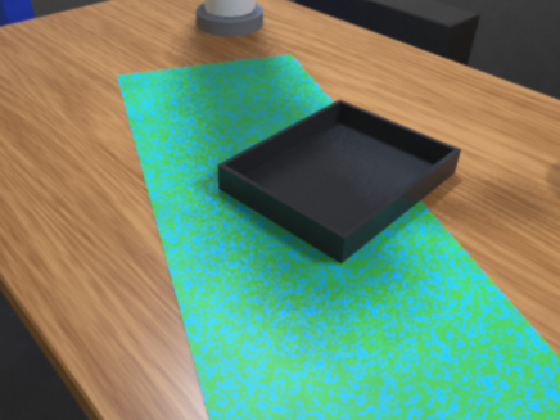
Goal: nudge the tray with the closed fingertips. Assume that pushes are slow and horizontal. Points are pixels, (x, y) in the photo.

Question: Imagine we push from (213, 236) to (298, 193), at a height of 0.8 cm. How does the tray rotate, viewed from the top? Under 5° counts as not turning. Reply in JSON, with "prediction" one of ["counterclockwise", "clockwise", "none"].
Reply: {"prediction": "none"}

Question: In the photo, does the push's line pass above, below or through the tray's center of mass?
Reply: Through it
